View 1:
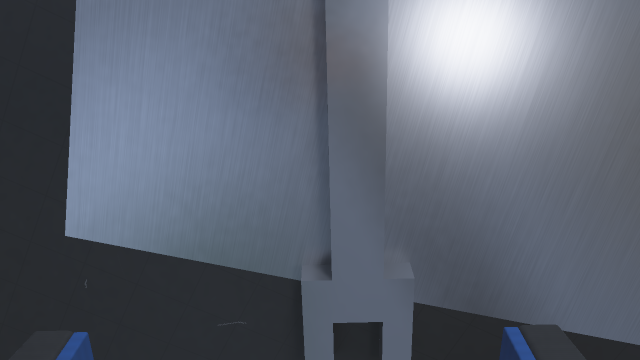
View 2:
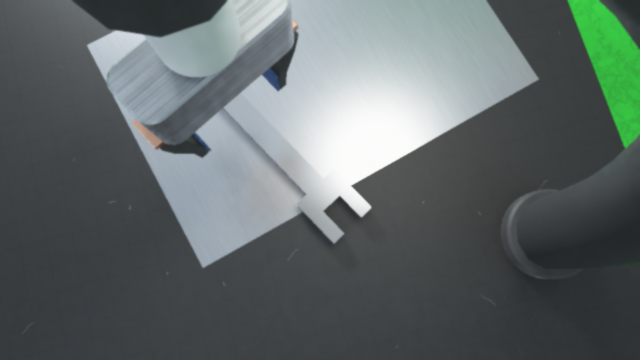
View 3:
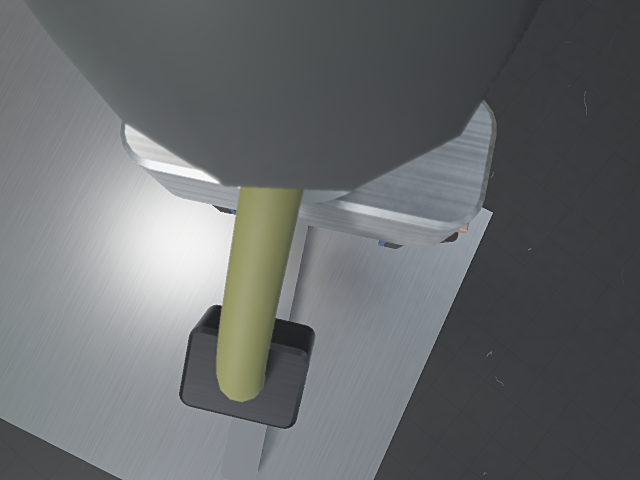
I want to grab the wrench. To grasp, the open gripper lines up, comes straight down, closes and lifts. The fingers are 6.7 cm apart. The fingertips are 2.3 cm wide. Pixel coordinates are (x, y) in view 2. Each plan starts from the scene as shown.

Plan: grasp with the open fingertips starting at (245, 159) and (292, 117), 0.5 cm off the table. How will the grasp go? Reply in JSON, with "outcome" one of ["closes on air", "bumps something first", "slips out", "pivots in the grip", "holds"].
{"outcome": "holds"}

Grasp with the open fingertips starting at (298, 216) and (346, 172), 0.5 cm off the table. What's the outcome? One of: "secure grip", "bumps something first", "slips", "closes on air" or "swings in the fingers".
swings in the fingers

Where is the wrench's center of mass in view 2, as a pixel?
(265, 136)

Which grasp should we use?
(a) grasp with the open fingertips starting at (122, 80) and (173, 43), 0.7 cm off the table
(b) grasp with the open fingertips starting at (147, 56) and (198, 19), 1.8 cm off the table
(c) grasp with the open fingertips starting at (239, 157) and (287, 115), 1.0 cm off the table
(c)

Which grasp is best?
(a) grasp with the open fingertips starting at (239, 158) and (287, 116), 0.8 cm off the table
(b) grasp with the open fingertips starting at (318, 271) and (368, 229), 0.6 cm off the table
(a)

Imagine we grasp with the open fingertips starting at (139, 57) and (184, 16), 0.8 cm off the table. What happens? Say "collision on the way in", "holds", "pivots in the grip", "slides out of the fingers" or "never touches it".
pivots in the grip
